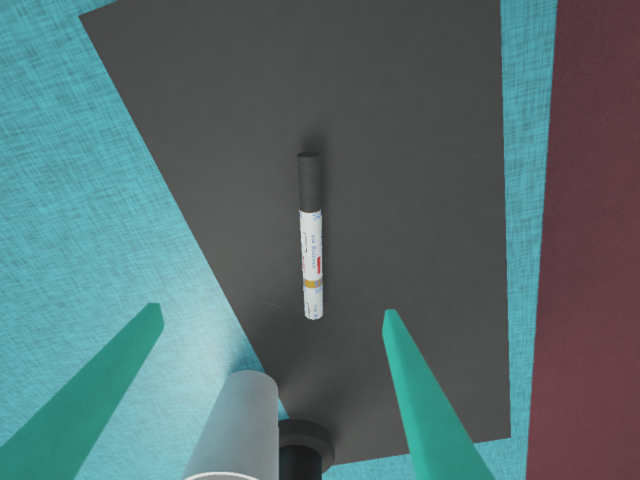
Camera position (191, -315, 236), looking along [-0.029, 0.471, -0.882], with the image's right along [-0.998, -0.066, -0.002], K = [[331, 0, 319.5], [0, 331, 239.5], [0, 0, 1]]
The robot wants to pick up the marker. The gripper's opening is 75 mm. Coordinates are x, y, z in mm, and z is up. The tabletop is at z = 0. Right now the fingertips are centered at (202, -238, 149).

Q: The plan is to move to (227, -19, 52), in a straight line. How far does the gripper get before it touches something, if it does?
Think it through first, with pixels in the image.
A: Path of the gripper's tip: (273, 317) to (258, 428)
Height above the table: 149 mm to 52 mm
After 208 mm, a finger hits the cup at (198, 474).
Answer: About 208 mm

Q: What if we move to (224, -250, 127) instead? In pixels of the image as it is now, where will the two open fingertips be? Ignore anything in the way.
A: (121, 246) and (319, 252)

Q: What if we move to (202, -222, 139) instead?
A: (180, 328) and (372, 333)

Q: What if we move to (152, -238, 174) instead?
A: (306, 384) and (575, 391)

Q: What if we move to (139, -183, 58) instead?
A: (329, 290) and (441, 294)
